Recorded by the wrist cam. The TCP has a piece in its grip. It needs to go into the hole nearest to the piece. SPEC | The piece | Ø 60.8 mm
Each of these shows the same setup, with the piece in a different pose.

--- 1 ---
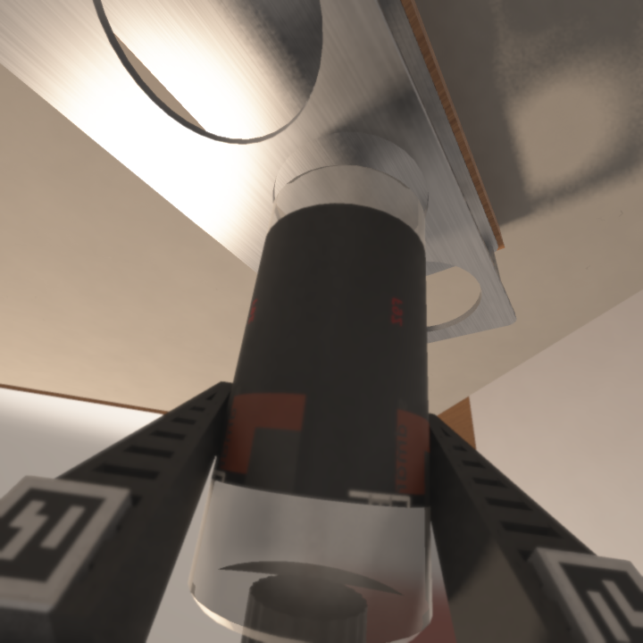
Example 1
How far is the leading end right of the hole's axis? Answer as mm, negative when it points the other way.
-0.1
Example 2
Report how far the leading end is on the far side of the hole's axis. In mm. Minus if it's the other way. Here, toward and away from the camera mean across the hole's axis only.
0.7
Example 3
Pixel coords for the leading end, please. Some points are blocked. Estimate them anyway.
(346, 224)
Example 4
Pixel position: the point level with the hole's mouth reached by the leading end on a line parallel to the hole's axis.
(348, 212)

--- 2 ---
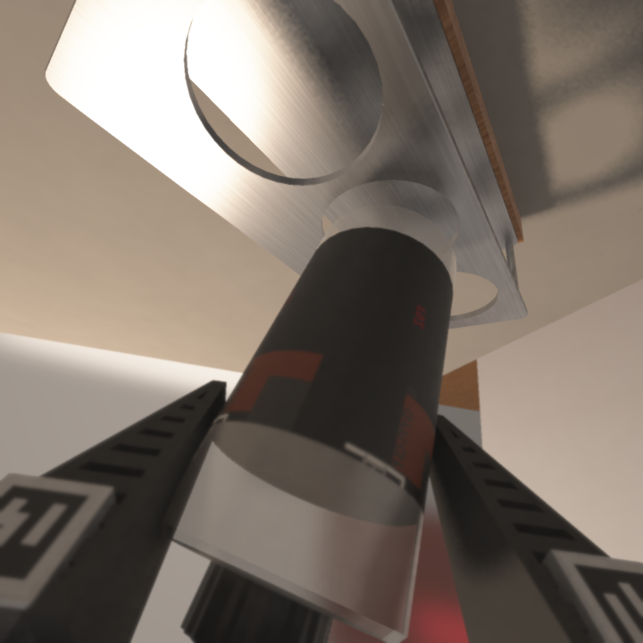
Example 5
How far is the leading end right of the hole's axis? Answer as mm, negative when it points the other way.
0.0
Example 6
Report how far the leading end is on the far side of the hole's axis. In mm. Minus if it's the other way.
-0.1
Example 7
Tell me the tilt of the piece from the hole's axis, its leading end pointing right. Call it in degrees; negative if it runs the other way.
10
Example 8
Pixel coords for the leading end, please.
(385, 264)
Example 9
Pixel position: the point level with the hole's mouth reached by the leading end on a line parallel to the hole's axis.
(387, 233)

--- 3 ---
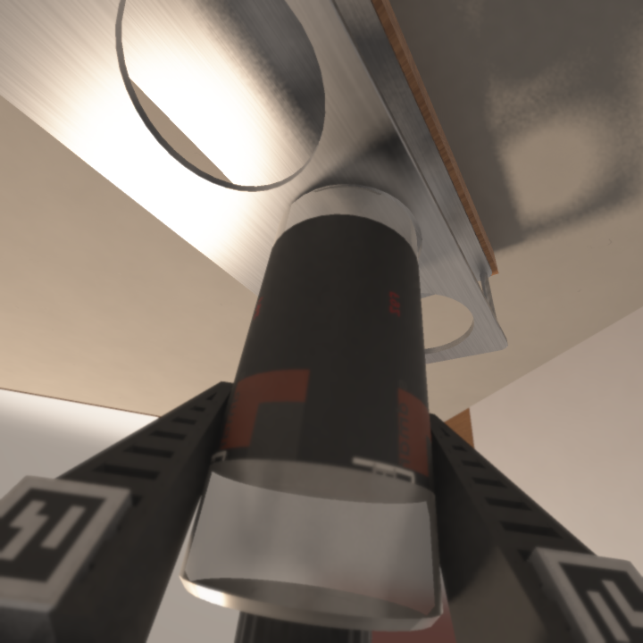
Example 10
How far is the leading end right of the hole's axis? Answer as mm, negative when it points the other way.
-1.4
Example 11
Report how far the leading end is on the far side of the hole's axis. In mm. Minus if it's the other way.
-2.5
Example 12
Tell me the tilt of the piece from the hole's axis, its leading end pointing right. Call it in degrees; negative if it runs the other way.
-1
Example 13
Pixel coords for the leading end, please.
(345, 245)
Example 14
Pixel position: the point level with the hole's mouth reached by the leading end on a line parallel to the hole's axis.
(345, 244)

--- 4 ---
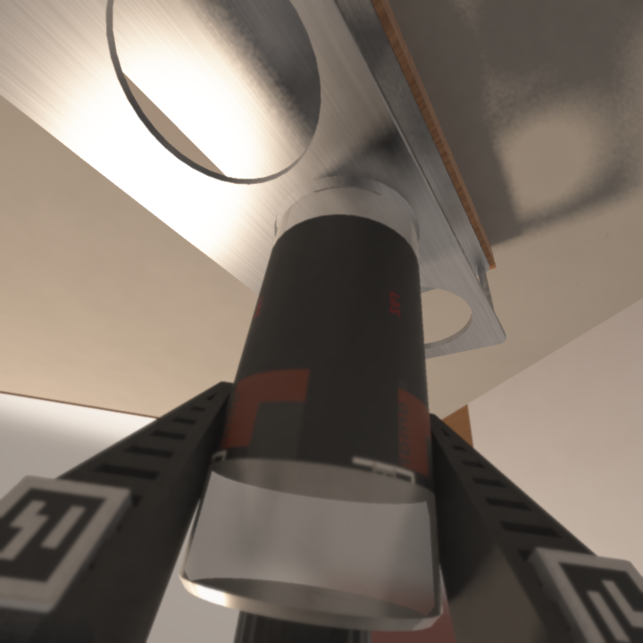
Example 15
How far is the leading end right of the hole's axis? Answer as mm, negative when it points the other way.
0.4
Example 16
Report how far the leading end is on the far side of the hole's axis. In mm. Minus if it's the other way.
0.2
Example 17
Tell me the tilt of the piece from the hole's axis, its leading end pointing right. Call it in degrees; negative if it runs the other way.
0
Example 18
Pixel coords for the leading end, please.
(345, 245)
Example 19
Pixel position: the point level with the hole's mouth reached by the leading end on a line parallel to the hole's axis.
(346, 242)
